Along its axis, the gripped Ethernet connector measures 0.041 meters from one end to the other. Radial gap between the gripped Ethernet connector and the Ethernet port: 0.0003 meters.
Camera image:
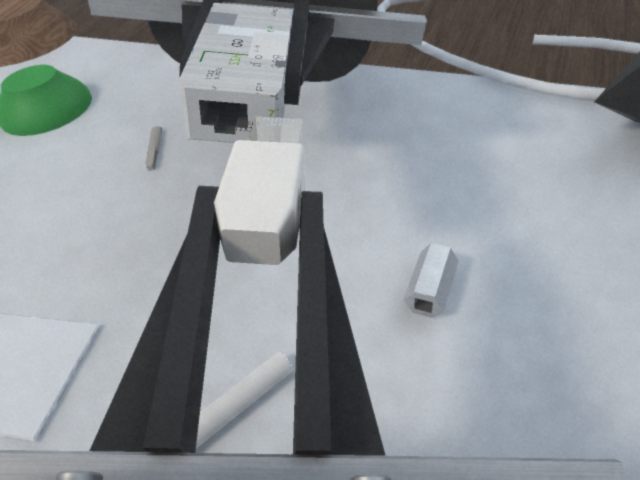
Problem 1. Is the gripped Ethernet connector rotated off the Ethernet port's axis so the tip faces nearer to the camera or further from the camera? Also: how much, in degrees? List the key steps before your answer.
Tip at [279, 128]
30 mm back along its center line: [260, 208]
If it were straight, that would be at [269, 208]
The difference has a component of 1.9 px further from the camera
At about 3.61 px/mm, that's 1.9 / 3.61 = 0.5 mm
Its tail end leans asin(0.5 / 30) = 1° that way, so its tip points nearer to the camera
Final answer: nearer, 1 degree

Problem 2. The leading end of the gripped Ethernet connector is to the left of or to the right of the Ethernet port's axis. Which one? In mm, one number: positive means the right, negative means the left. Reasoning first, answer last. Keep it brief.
Tip at [279, 128], Ethernet port at [223, 114]
Gap along the axis ≈ 5.3 mm
Pushed straight in, it lands at [281, 117]
Its miss has a component of 56.8 px to the right
Scale that way ≈ 3.97 px/mm
Offset = 56.8 / 3.97 = 14.3 mm
Final answer: +14.3

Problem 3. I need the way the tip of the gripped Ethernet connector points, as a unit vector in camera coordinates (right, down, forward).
[0.07, -0.71, 0.70]

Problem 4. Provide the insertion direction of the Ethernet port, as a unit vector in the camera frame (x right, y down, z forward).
[0.02, -0.71, 0.71]

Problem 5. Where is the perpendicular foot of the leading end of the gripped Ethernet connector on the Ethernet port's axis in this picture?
[220, 125]

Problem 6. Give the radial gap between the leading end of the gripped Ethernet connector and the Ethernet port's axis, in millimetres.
14.7 mm
